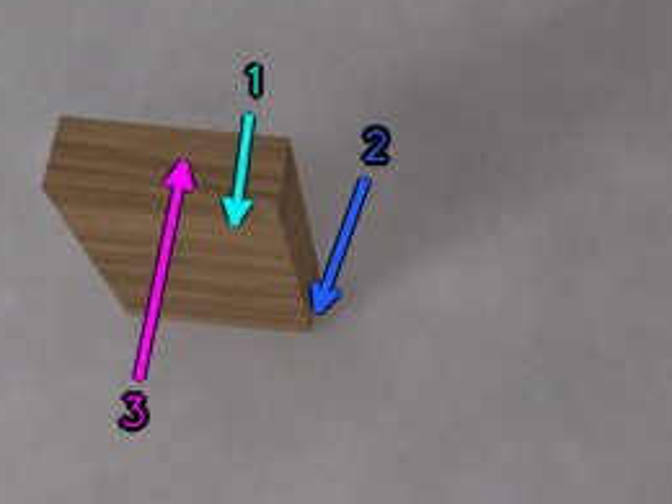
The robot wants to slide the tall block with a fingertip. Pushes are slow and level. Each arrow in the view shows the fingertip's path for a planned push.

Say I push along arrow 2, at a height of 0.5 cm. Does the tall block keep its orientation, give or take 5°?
No.
